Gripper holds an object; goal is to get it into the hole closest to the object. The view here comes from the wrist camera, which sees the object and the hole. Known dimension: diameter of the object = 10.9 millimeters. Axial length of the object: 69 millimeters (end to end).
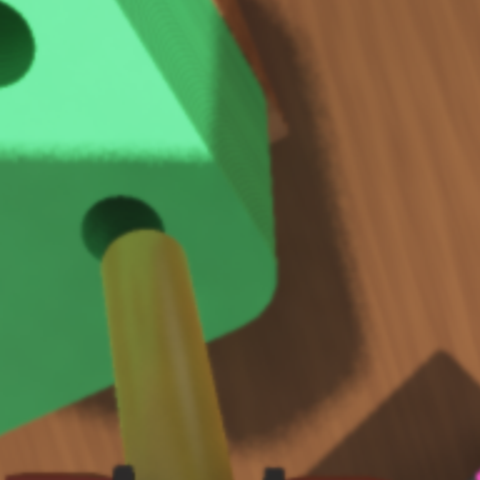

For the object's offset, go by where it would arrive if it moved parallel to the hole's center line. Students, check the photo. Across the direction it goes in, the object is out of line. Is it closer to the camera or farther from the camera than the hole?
Closer

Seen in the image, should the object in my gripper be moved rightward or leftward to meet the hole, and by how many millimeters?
Leftward, 3.2 mm

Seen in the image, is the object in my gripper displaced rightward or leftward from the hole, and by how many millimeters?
Rightward, 3.2 mm

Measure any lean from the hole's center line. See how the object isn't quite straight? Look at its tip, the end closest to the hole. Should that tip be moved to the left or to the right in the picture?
Right

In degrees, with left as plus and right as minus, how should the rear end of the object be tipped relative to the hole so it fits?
+8°

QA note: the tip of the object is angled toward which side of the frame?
Left
